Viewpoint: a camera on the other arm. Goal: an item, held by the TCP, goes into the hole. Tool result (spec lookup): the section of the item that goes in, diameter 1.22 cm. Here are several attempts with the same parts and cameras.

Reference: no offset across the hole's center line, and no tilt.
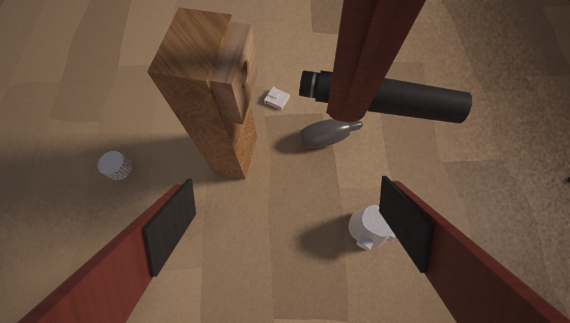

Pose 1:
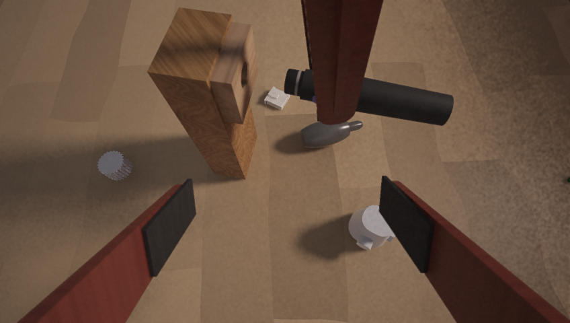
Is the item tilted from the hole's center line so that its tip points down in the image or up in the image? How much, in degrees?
up, 2 degrees
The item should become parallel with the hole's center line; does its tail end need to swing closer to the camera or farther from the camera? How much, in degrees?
farther, 2 degrees

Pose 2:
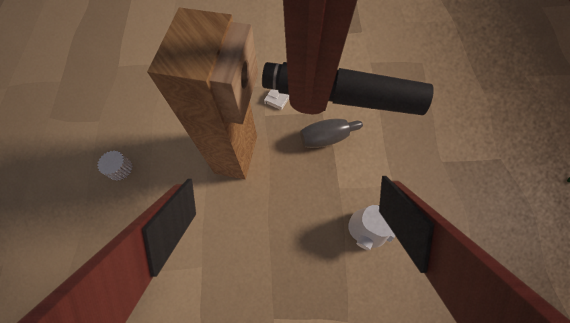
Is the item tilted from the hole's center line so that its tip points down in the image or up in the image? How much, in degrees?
0 degrees
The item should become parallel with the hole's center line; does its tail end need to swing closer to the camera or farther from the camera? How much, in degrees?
0 degrees

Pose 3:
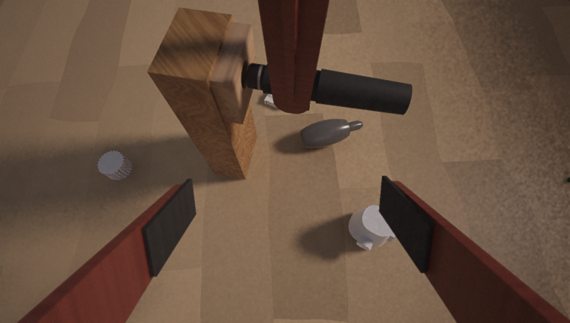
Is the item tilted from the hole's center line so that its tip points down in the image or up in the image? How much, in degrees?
0 degrees
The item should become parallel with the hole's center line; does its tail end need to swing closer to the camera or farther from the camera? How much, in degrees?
0 degrees

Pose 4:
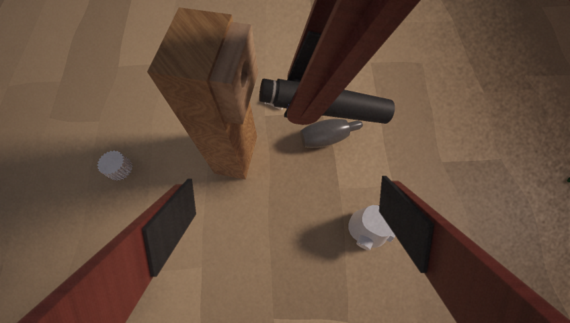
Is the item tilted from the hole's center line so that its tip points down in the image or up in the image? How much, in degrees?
up, 1 degree
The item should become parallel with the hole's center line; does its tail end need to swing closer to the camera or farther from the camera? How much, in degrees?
closer, 19 degrees
